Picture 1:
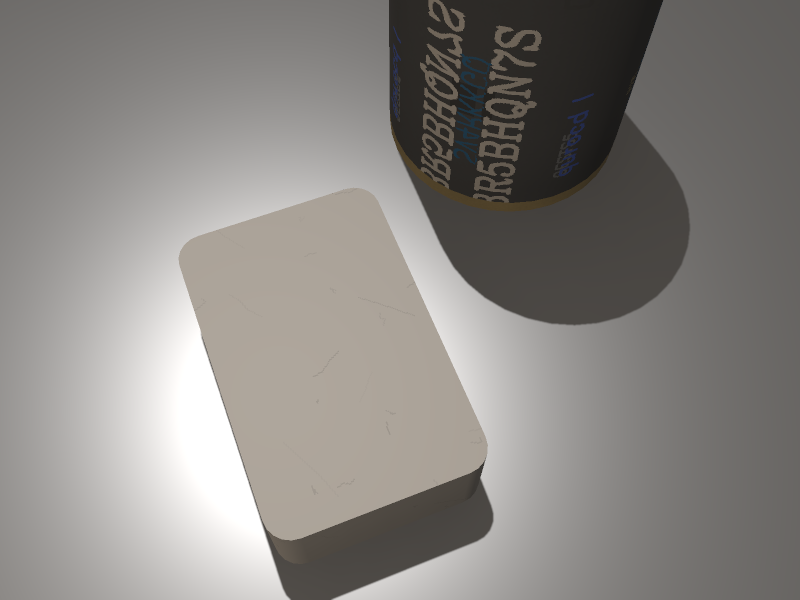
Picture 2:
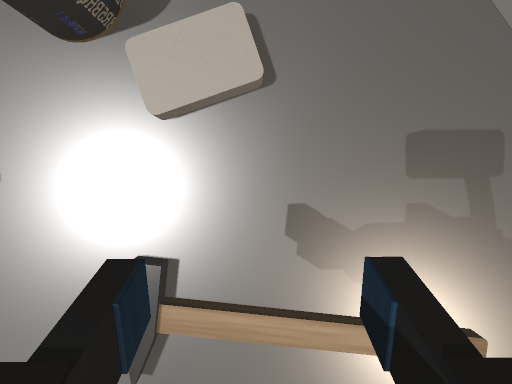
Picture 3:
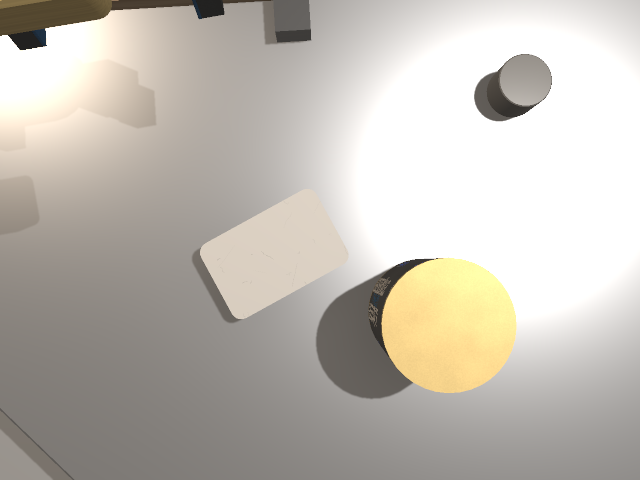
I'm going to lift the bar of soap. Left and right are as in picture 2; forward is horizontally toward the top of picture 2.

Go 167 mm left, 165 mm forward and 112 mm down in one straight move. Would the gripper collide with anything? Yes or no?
Yes
